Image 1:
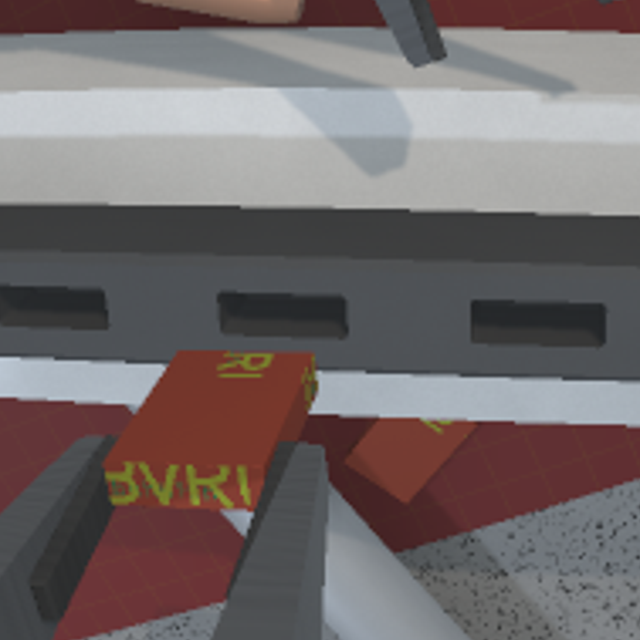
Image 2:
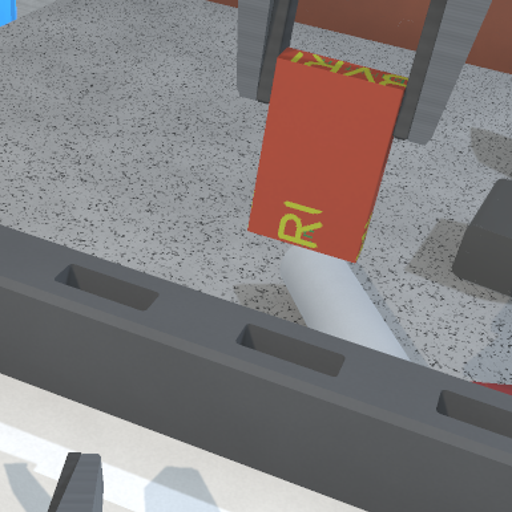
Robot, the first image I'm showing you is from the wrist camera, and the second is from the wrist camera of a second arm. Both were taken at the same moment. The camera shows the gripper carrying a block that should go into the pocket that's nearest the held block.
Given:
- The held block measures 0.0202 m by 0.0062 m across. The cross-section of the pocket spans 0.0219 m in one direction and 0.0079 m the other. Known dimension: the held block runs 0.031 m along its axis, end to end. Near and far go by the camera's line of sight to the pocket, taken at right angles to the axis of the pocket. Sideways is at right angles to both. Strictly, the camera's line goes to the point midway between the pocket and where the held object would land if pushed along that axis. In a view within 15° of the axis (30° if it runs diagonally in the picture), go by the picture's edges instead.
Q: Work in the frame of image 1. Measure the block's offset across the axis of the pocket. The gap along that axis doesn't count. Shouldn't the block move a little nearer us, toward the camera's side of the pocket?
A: No
